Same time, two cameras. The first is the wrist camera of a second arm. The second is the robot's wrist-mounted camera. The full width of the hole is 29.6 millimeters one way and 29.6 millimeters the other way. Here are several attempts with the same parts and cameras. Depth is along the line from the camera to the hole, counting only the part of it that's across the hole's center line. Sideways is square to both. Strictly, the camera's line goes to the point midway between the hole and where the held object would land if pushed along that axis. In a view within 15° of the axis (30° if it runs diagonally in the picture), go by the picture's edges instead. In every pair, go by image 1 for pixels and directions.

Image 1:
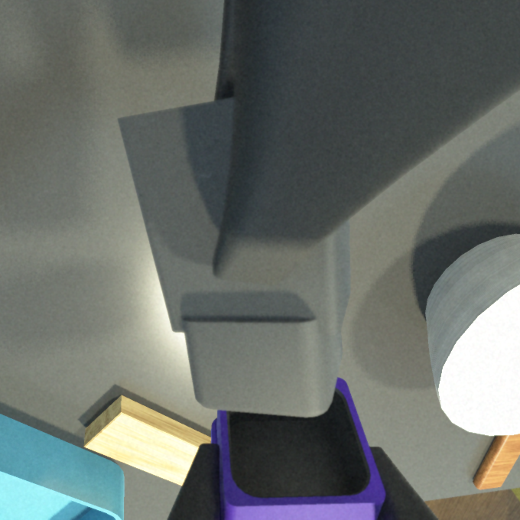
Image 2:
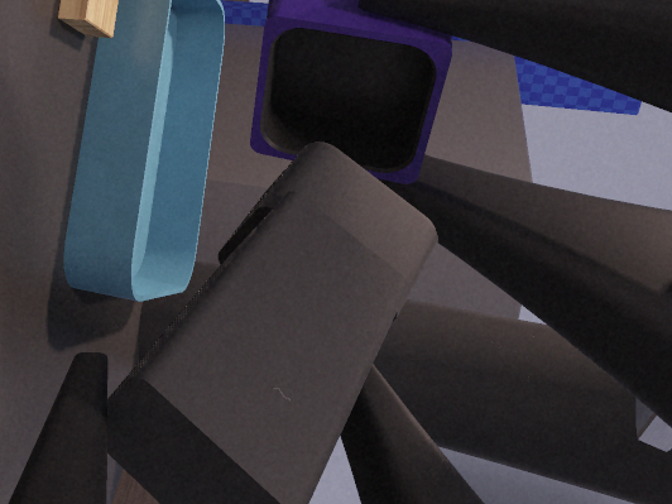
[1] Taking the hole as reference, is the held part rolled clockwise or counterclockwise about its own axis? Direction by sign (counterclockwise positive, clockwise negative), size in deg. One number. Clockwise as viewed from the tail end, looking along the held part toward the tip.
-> -22
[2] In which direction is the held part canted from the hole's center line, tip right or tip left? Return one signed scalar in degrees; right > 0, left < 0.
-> 14
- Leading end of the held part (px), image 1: (272, 377)
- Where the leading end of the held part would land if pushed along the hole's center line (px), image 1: (264, 448)
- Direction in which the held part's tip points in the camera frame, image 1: [0.14, 0.96, 0.23]
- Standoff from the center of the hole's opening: 23.1 mm

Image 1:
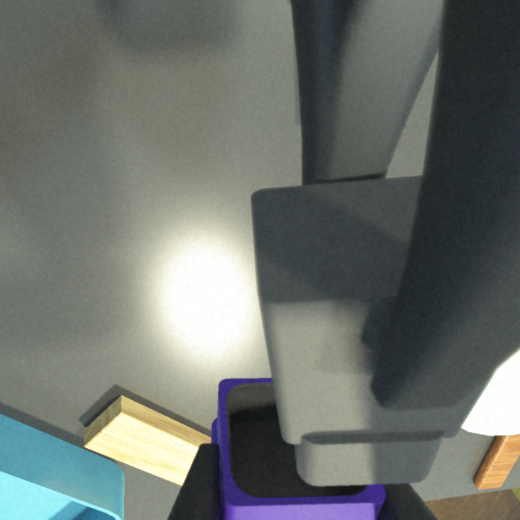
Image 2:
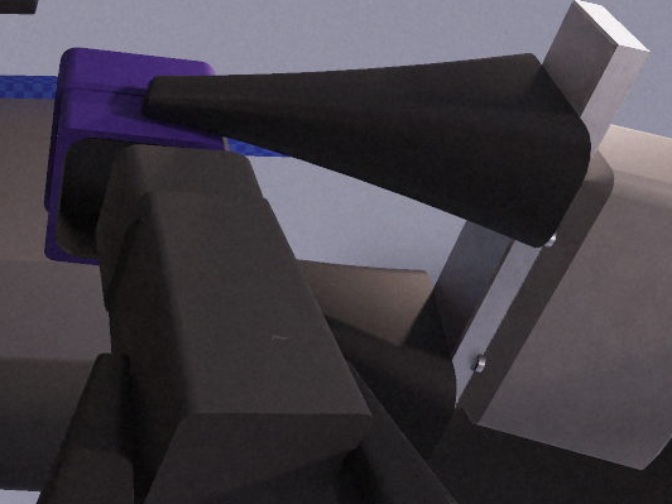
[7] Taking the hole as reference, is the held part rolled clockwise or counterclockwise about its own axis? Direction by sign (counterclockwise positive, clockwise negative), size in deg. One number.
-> -4
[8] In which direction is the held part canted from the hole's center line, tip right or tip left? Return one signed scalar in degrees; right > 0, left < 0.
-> 4
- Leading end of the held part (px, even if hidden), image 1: (352, 424)
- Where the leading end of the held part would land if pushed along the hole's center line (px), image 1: (344, 453)
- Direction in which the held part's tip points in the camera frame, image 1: [0.11, 0.76, 0.65]
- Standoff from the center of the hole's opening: 10.2 mm

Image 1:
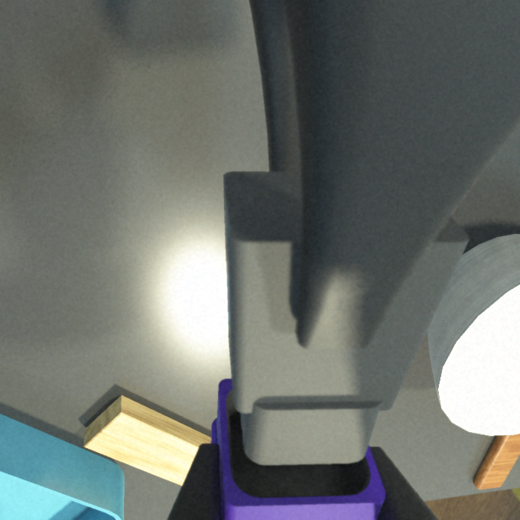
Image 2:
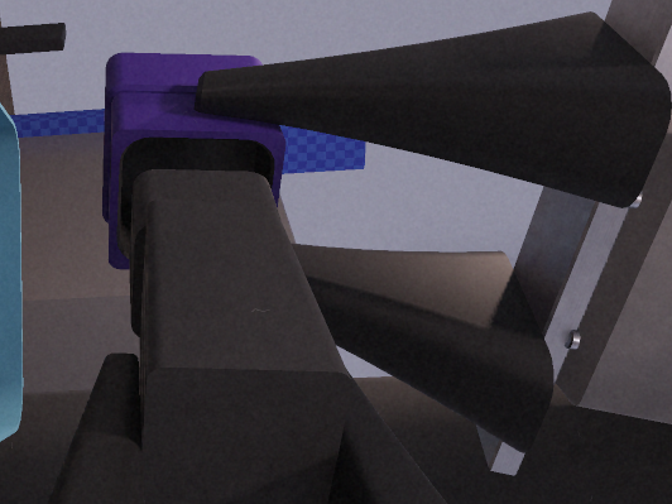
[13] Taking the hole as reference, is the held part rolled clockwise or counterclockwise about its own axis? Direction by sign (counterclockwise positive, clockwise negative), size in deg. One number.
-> 0
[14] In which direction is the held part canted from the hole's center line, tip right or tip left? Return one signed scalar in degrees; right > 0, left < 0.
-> 0
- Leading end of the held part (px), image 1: (296, 414)
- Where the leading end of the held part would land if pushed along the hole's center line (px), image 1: (293, 433)
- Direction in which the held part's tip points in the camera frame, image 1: [-0.03, 0.85, 0.53]
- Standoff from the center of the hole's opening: 6.7 mm

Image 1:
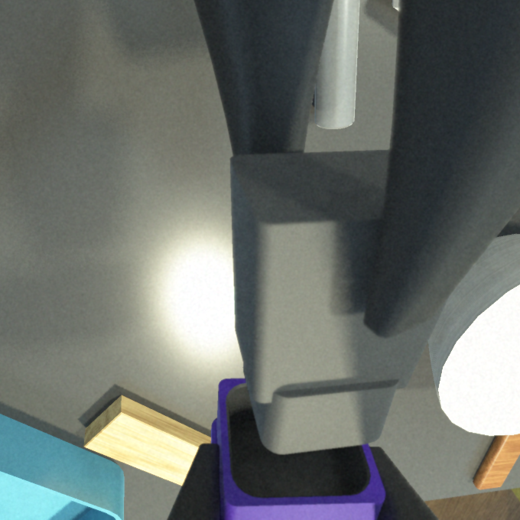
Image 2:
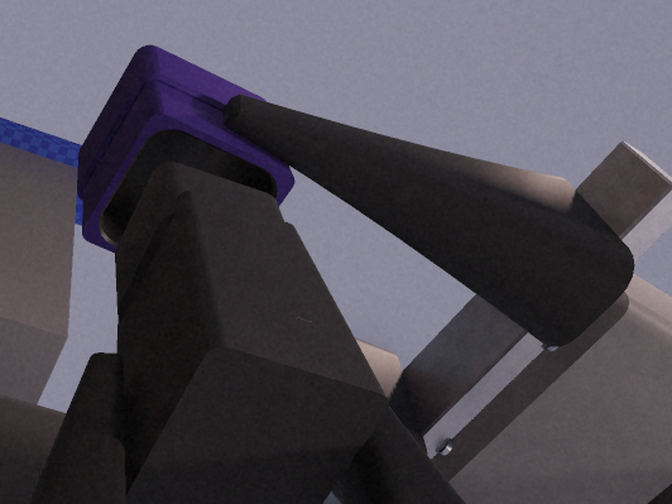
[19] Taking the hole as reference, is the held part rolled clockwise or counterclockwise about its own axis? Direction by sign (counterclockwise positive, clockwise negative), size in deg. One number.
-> 6
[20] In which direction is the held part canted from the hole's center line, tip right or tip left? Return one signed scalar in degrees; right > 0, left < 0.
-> 0
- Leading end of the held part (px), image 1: (307, 400)
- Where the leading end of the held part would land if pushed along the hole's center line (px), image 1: (301, 430)
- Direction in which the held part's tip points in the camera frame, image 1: [-0.02, 0.84, 0.54]
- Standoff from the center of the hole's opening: 10.5 mm

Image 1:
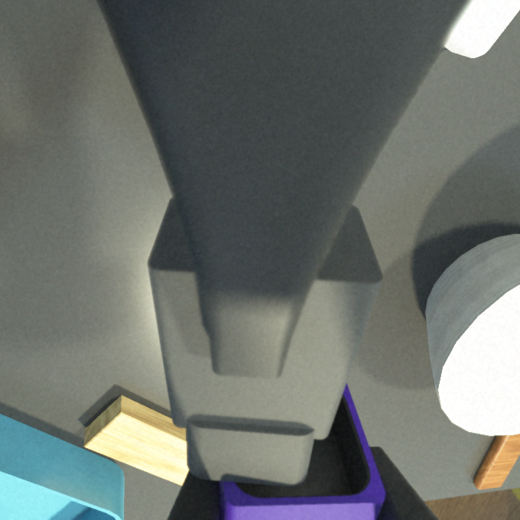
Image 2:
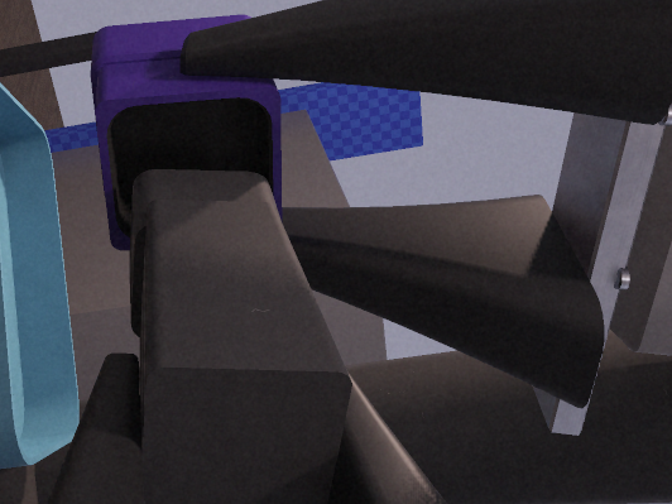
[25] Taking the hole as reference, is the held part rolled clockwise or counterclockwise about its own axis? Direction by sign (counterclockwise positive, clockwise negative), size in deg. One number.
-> -7
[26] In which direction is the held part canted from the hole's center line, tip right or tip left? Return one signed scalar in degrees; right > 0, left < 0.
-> 0
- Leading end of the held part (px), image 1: (247, 432)
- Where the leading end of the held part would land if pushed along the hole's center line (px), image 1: (246, 435)
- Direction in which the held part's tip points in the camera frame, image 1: [-0.02, 0.84, 0.54]
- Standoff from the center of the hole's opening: 1.1 mm
